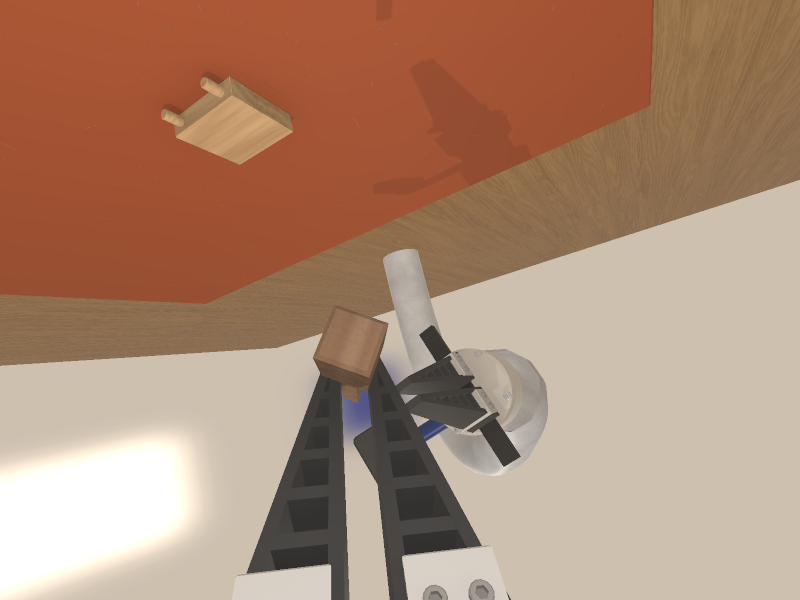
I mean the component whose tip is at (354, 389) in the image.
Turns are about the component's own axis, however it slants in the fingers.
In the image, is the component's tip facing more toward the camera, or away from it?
Away
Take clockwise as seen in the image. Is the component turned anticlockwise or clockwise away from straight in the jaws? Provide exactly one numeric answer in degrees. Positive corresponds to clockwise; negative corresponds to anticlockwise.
+24
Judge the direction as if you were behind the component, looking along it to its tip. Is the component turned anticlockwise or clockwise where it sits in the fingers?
Clockwise
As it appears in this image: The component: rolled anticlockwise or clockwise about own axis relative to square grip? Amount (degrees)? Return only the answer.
24 degrees clockwise
